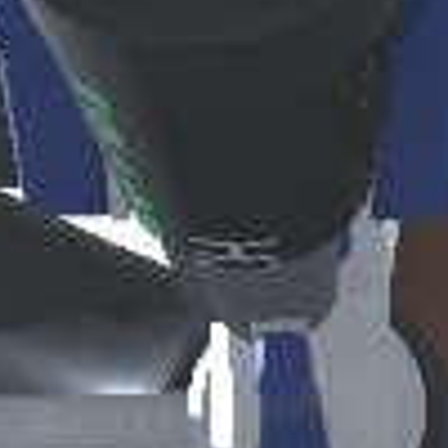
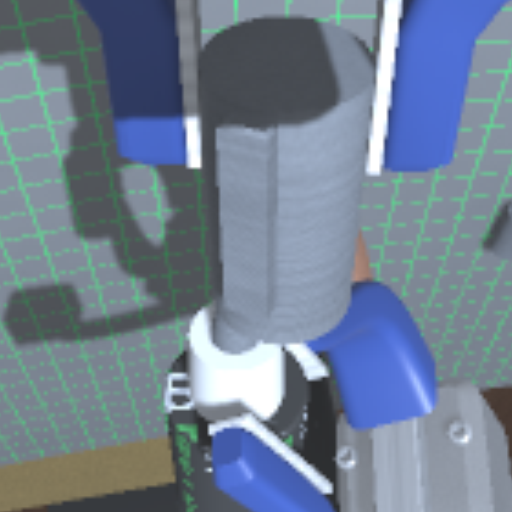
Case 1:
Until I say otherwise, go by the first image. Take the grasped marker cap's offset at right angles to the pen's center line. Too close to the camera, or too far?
Too far.
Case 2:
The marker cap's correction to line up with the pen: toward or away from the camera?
Toward
